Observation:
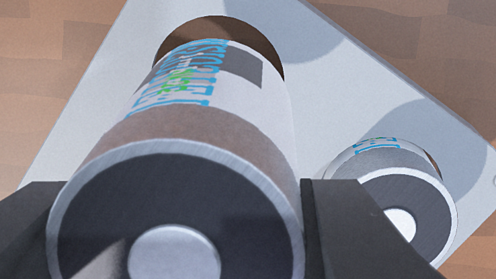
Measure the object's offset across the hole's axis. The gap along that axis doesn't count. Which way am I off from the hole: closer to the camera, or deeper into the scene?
Closer to the camera.
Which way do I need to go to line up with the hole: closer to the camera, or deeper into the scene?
Deeper into the scene.
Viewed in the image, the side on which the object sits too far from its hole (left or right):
Right
